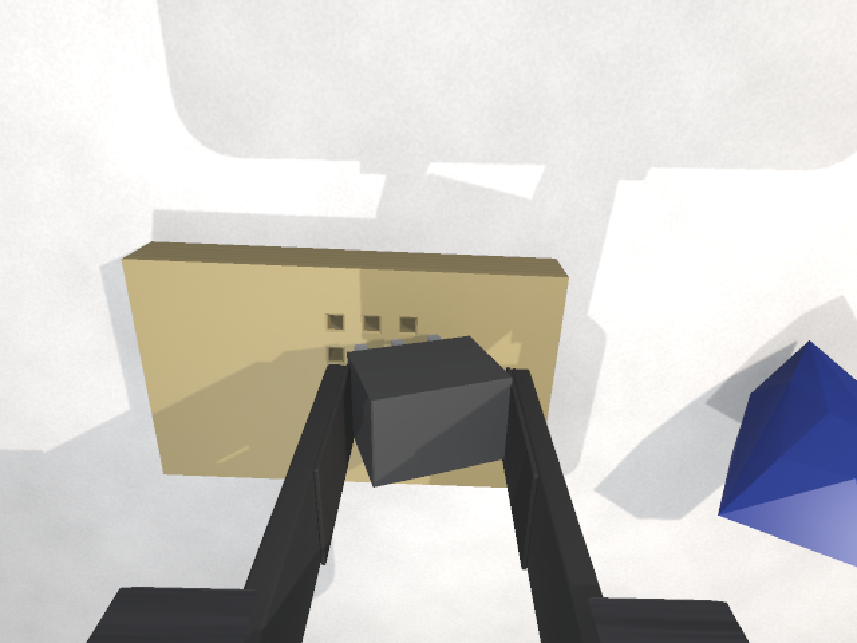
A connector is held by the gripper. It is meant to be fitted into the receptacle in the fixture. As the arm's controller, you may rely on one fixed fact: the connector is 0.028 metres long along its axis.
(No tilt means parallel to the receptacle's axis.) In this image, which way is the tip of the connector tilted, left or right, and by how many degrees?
Left, 20 degrees
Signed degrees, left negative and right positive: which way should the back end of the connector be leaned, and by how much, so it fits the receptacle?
-20°
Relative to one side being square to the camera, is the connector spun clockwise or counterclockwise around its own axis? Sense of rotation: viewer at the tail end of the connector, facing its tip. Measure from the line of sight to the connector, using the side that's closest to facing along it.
Clockwise
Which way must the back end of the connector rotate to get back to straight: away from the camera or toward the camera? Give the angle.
Away from the camera, 5°
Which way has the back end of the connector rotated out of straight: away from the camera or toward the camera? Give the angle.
Toward the camera, 5°
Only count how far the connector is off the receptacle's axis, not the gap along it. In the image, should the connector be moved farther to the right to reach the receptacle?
No
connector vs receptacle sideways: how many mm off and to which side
6.3 mm, right
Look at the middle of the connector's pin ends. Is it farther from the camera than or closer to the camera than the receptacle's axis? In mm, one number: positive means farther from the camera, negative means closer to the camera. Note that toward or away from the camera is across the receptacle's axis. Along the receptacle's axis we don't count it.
1.0
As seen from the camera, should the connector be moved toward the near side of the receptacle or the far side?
near
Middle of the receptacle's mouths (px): (371, 340)
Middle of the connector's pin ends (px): (396, 361)
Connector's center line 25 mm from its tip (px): (437, 422)
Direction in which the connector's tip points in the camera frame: [-0.33, -0.37, 0.87]
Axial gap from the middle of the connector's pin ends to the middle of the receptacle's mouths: 5.3 mm
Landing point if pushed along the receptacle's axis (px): (398, 350)
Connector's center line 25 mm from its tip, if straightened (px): (387, 429)
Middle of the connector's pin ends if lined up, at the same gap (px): (368, 351)
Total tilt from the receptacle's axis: 20°
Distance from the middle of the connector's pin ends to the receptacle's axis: 6.4 mm
